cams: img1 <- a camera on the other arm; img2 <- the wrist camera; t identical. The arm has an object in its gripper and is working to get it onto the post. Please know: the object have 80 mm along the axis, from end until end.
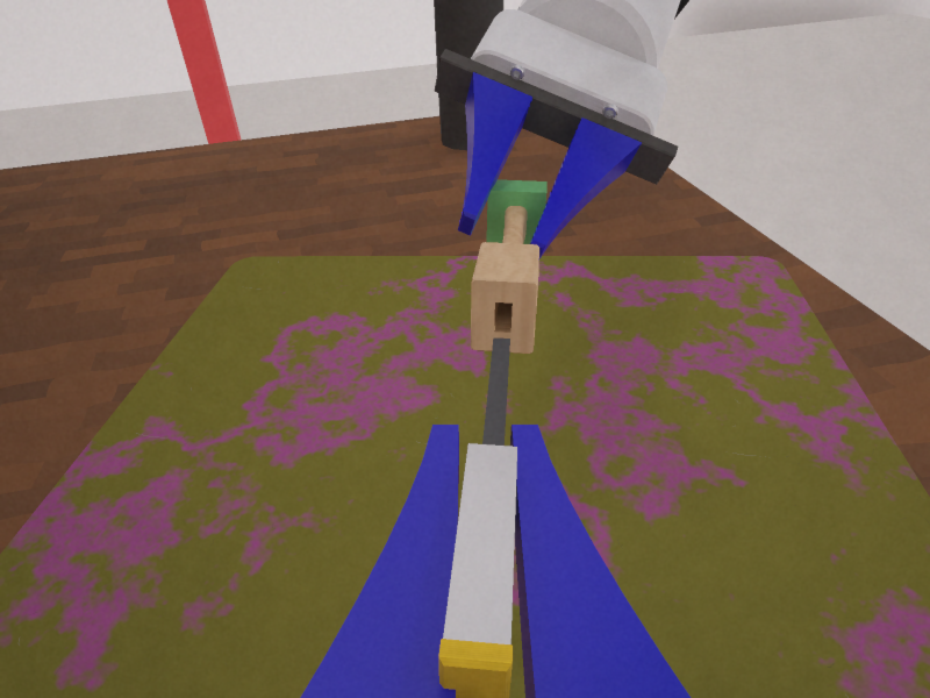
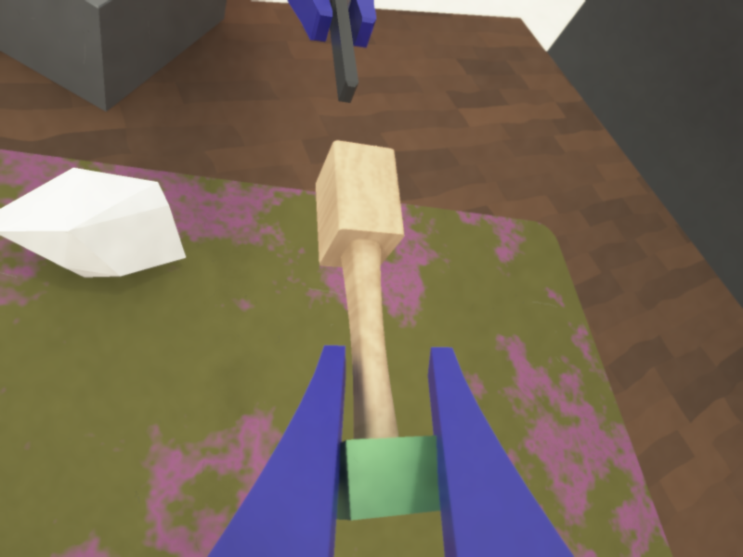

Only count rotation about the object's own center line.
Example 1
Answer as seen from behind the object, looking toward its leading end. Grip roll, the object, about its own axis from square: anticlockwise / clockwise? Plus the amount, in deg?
19° clockwise
